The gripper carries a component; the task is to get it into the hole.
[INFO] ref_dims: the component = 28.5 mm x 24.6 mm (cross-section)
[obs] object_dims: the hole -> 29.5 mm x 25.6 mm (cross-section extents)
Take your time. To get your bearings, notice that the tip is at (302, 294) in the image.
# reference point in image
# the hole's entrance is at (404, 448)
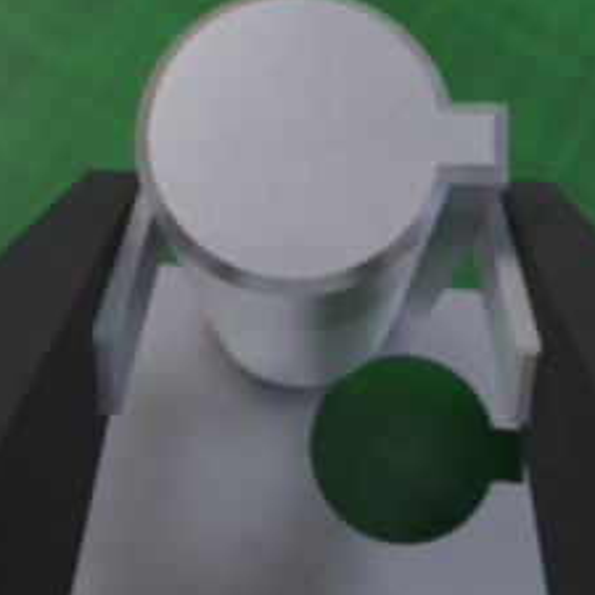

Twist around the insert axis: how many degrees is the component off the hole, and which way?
2°, counterclockwise
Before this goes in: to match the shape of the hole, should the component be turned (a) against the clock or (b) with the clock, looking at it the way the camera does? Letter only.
b
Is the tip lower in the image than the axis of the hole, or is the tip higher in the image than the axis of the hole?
Higher
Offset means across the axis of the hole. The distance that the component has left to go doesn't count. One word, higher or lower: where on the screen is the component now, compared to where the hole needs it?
higher
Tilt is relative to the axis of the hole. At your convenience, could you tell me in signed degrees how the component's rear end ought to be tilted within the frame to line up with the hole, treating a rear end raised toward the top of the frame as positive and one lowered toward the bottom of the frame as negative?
+3°
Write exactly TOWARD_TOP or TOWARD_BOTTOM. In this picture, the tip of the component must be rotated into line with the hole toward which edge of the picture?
TOWARD_BOTTOM
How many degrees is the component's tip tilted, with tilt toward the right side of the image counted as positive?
6°
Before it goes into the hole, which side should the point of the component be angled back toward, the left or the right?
It should be angled back toward the left.
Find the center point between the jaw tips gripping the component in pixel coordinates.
(319, 204)
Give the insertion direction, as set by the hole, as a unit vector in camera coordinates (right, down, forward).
[-0.12, 0.24, 0.96]
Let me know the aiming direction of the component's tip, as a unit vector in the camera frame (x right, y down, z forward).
[-0.01, 0.19, 0.98]
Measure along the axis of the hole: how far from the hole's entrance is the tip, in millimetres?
Unclear when looking along the axis: about 0 to 17 mm. A look from the side would help.
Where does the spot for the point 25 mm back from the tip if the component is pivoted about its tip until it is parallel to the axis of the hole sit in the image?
(324, 245)
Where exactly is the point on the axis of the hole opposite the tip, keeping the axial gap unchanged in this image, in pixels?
(413, 442)
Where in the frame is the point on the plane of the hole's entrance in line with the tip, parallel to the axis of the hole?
(297, 305)
